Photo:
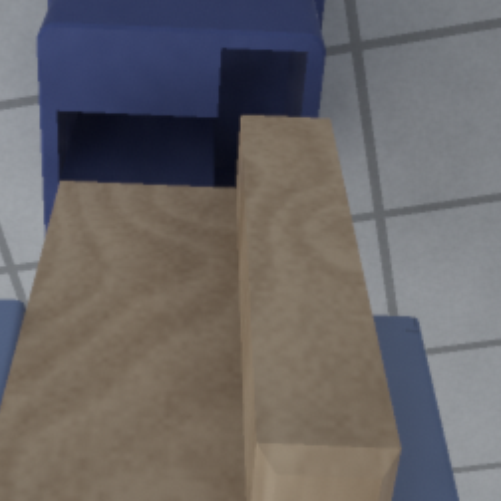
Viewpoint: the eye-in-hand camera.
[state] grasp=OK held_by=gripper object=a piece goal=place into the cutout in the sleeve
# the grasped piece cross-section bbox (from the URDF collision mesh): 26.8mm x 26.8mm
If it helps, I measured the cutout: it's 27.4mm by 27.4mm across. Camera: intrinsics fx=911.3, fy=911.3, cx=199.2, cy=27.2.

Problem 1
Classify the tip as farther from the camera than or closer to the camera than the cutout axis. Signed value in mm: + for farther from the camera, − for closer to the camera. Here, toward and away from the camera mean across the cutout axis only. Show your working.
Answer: Tip at (189, 215), cutout at (177, 152)
Gap along the axis ≈ 9.5 mm
Pushed straight in, it lands at (191, 164)
Its miss has a component of 11.0 px farther from the camera
Scale that way ≈ 7.29 px/mm
Offset = 11.0 / 7.29 = 1.5 mm
Answer: 1.5
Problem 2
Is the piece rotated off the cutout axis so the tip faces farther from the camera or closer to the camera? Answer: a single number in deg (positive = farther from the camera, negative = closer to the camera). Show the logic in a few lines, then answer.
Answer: Tip at (189, 215)
30 mm back along its center line: (179, 459)
If it were straight, that would be at (179, 459)
The difference has a component of 0.0 px farther from the camera
At about 9.13 px/mm, that's 0.0 / 9.13 = 0.0 mm
Its rear end leans asin(0.0 / 30) = 0° that way
Answer: 0
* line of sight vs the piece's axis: 37°
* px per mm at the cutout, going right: 8.7
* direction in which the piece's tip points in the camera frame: [0.02, -0.43, 0.90]
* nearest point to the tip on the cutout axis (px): (173, 203)
